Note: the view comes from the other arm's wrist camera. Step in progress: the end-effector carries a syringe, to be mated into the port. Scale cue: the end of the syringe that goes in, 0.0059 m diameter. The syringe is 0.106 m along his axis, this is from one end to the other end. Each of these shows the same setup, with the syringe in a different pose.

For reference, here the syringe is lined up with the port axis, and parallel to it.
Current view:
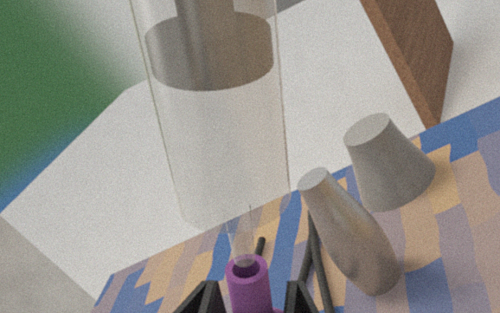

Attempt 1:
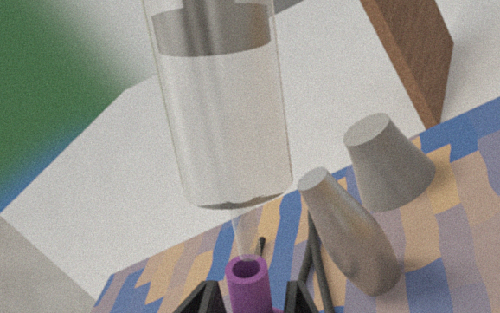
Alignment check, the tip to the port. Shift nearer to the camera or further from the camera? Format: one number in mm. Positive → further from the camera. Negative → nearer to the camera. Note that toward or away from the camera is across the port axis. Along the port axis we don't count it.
-0.1
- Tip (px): [250, 255]
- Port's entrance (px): [246, 268]

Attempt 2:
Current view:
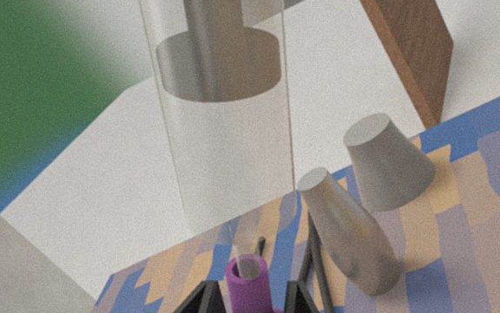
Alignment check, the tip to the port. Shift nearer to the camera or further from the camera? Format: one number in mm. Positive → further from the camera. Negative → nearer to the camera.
+2.0
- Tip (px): [250, 273]
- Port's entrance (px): [246, 268]

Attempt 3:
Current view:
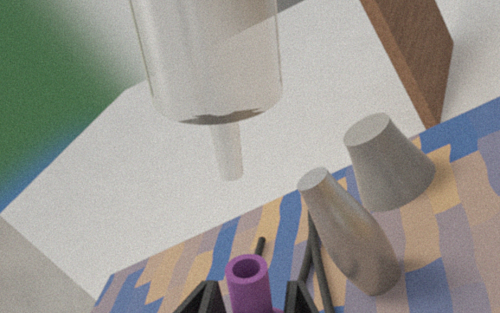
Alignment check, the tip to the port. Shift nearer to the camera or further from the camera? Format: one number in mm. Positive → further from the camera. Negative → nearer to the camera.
+0.2
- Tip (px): [231, 174]
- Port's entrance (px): [246, 268]

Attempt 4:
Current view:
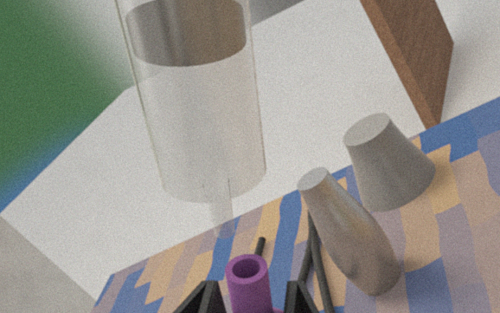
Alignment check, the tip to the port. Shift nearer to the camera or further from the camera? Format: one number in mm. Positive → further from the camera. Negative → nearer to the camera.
-11.0
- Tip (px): [224, 232]
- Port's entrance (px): [246, 268]

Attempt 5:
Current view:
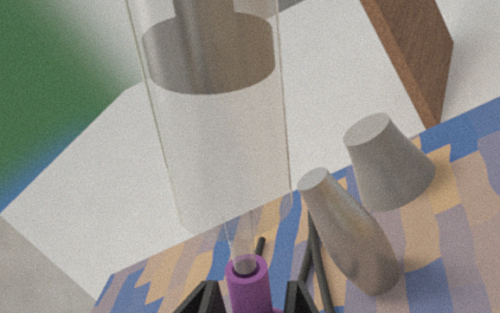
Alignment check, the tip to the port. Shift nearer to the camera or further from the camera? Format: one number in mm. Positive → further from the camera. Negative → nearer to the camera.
+3.3
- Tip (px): [245, 266]
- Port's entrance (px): [246, 268]

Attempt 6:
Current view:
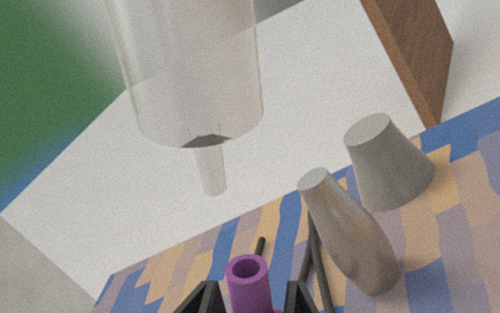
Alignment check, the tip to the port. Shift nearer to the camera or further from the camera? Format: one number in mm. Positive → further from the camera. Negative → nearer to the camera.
-1.9
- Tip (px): [215, 189]
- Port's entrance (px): [246, 268]

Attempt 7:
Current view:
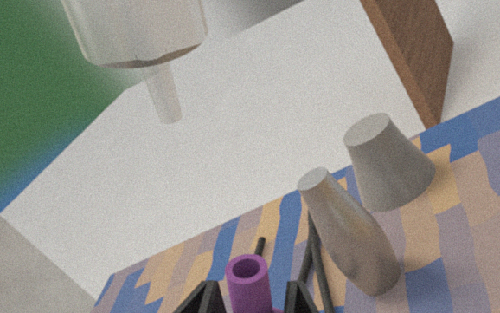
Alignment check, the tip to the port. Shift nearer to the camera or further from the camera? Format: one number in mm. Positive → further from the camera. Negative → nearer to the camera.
-15.7
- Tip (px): [171, 117]
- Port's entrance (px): [246, 268]
